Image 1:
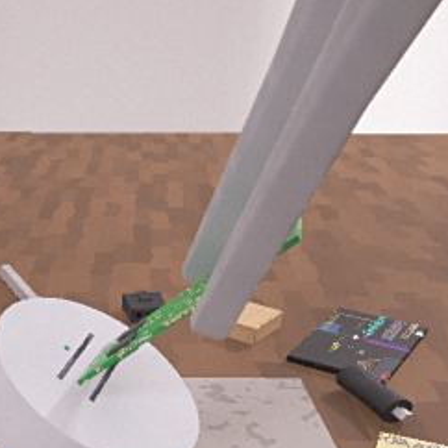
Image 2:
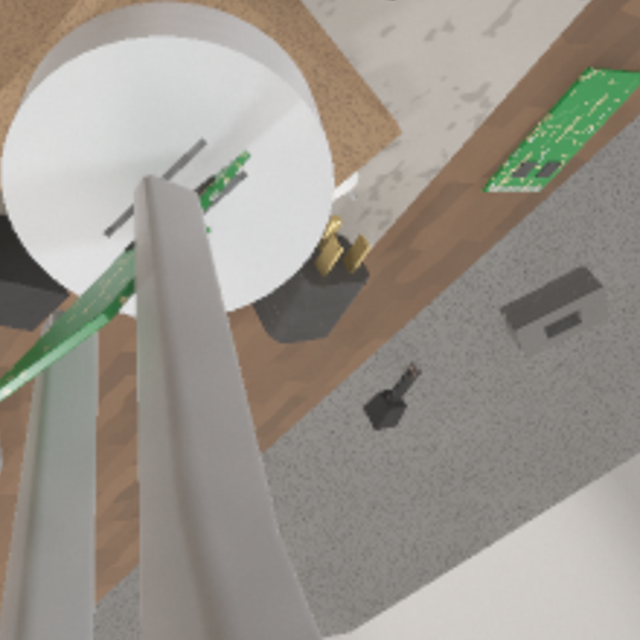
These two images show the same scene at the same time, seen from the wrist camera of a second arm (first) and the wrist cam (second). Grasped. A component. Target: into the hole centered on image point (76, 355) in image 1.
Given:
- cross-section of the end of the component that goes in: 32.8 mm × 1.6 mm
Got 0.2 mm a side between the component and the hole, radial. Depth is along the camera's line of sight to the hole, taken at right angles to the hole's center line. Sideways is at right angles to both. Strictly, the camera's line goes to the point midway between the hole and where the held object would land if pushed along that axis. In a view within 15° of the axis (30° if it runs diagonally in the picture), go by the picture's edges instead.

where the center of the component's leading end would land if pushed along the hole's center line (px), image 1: [85, 375]
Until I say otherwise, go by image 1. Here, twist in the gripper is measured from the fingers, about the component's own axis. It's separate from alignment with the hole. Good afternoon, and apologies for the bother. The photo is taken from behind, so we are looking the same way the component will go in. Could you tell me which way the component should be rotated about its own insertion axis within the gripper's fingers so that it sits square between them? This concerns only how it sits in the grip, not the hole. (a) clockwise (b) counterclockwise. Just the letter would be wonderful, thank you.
b
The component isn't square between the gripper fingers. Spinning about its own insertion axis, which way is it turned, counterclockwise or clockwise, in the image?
clockwise
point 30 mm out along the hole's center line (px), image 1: [127, 277]
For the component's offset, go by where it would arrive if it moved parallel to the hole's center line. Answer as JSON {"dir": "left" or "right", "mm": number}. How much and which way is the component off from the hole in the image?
{"dir": "right", "mm": 6}
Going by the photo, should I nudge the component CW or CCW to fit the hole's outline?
Nudge it 2° CCW.
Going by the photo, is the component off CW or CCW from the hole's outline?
It's off 2° CW.
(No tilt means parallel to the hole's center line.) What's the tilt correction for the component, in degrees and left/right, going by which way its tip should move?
21° right
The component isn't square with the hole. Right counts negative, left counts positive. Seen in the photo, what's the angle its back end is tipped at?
-21°
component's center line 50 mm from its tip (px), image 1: [241, 265]
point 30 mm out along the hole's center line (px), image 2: [193, 310]
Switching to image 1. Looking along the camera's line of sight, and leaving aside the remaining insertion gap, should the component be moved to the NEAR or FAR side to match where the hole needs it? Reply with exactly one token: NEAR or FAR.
FAR
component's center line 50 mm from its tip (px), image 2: [87, 312]
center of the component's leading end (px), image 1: [92, 365]
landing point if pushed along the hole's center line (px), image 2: [193, 185]
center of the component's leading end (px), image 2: [193, 196]
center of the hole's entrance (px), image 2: [192, 220]
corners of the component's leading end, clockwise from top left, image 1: [103, 346], [106, 350], [79, 386], [76, 381]
